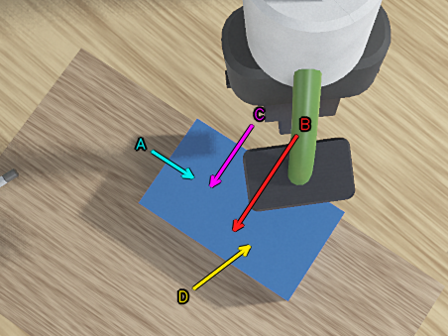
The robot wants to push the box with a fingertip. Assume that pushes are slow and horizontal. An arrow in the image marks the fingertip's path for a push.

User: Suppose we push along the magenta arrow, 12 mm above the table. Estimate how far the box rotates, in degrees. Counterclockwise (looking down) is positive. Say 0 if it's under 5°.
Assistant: 31

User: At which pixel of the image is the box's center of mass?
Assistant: (243, 211)

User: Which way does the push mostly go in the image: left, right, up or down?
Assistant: down
